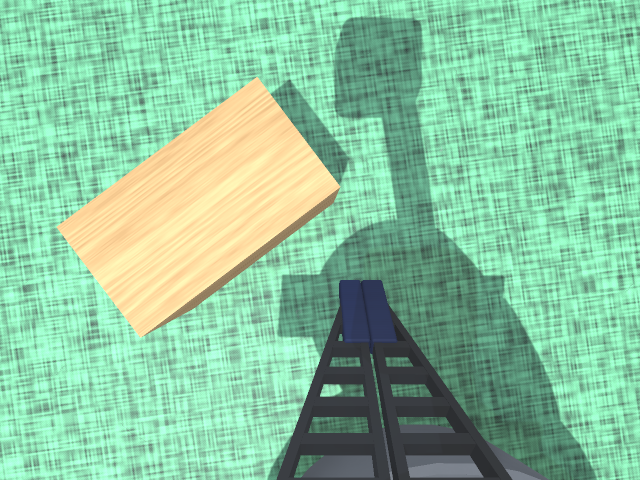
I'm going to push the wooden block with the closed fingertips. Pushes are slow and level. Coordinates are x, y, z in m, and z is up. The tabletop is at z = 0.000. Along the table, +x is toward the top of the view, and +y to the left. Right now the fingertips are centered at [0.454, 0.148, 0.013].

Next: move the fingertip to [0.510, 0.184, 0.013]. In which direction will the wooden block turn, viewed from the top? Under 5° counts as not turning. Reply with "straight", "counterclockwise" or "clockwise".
counterclockwise

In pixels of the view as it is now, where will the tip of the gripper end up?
[265, 140]
